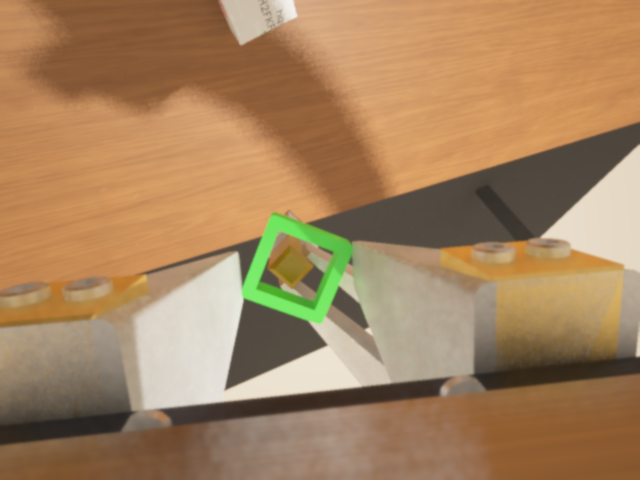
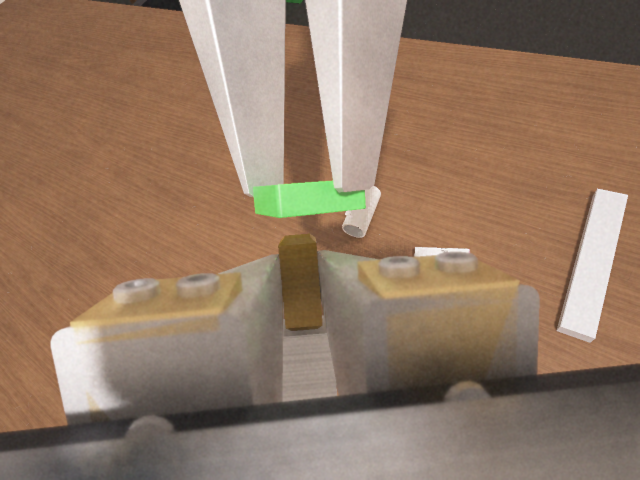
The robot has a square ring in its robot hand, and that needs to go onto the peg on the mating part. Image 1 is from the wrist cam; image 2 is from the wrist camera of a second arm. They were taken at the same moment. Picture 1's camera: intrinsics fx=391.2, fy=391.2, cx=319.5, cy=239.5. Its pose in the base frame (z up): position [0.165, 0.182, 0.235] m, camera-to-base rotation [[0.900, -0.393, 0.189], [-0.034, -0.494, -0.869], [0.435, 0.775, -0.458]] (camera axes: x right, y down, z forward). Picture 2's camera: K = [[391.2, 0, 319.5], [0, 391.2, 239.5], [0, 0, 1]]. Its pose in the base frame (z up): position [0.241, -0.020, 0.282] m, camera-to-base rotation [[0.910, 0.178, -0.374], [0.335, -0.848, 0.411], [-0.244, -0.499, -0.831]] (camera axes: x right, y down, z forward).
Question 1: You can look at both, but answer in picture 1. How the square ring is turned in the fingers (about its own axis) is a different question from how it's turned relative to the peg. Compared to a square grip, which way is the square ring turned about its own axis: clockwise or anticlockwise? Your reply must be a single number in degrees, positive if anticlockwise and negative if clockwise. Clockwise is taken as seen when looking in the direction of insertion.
-26
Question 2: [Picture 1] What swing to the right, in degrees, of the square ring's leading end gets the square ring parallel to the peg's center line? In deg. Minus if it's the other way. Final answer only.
0
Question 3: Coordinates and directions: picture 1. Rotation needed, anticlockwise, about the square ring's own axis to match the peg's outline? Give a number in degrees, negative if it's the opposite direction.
-21
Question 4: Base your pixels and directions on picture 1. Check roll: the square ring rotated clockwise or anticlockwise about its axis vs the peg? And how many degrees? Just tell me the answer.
21 degrees anticlockwise
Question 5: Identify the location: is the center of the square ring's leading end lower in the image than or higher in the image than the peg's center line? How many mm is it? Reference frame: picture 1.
4.1 mm higher
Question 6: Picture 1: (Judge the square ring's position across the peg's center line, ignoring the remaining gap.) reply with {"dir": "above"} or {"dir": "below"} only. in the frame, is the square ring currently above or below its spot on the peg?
{"dir": "above"}
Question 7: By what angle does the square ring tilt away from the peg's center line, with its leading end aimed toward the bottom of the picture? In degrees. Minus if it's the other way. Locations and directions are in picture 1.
0
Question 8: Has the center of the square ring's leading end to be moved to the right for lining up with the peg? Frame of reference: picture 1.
No
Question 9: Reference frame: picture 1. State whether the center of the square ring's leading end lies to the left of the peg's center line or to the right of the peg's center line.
Right
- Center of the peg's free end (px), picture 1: (290, 268)
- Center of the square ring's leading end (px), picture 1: (296, 264)
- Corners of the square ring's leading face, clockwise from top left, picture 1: (272, 210), (350, 241), (319, 314), (242, 287)
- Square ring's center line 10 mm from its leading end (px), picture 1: (297, 271)
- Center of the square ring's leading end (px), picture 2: (307, 211)
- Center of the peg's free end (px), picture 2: (297, 236)
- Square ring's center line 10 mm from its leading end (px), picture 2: (305, 183)
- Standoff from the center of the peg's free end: 8.7 mm
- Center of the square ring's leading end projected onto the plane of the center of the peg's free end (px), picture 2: (309, 234)
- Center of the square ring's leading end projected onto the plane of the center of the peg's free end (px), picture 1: (296, 258)
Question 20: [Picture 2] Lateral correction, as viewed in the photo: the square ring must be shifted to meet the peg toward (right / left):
Left
